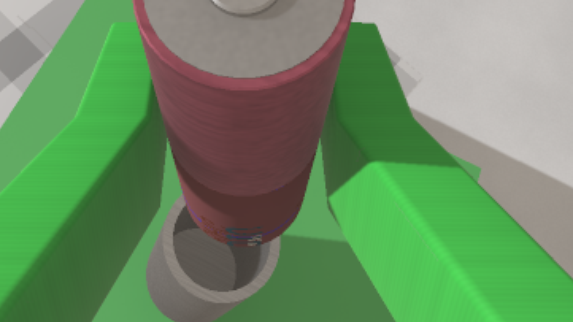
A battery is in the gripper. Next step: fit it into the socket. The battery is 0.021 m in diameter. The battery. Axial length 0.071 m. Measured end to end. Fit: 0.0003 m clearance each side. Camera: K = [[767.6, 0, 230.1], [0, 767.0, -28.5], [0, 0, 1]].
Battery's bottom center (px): x=243, y=183
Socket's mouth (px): x=222, y=238
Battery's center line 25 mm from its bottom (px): x=243, y=137
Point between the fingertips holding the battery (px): x=243, y=71
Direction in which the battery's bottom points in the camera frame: [0.02, 0.51, 0.86]
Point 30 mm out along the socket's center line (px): x=247, y=207
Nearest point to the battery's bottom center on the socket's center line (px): x=260, y=192
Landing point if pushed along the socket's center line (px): x=209, y=232
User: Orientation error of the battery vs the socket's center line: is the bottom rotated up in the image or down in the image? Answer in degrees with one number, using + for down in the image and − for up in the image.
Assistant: 0
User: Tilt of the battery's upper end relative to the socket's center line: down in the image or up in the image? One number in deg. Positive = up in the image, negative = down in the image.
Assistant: 0
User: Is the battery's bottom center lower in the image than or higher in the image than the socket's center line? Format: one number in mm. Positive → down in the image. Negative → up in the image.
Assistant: -1
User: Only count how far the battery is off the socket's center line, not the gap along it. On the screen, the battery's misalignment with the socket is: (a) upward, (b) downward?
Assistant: (a) upward
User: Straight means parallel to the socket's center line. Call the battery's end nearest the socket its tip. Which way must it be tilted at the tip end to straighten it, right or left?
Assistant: left
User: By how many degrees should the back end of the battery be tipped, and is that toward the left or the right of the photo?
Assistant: 11°, toward the right.
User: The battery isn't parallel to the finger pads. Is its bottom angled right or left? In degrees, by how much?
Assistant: 0 degrees
